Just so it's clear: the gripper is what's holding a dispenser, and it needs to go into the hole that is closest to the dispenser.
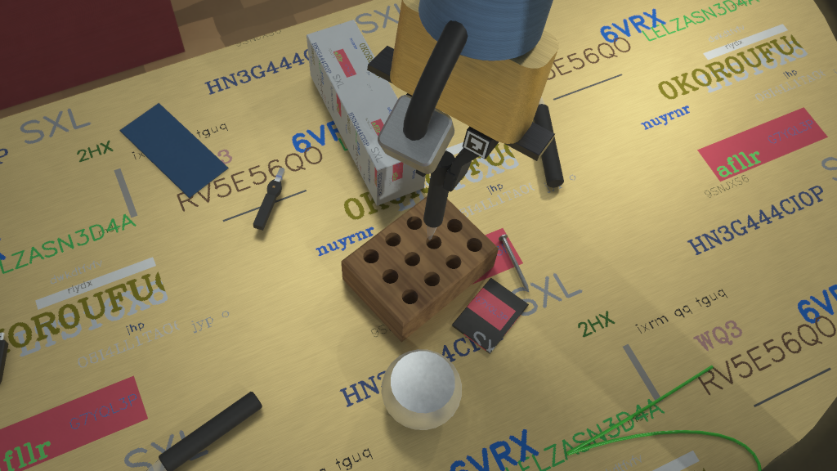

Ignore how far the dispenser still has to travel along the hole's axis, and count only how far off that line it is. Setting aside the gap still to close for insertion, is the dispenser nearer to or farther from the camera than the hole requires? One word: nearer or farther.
farther
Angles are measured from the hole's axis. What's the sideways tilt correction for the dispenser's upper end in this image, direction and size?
Left, 2°
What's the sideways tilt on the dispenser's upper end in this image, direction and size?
Right, 2°
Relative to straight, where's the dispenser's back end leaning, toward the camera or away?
It's leaning away from the camera.
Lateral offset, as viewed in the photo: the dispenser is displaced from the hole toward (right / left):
Left
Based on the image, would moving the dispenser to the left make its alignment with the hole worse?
Yes
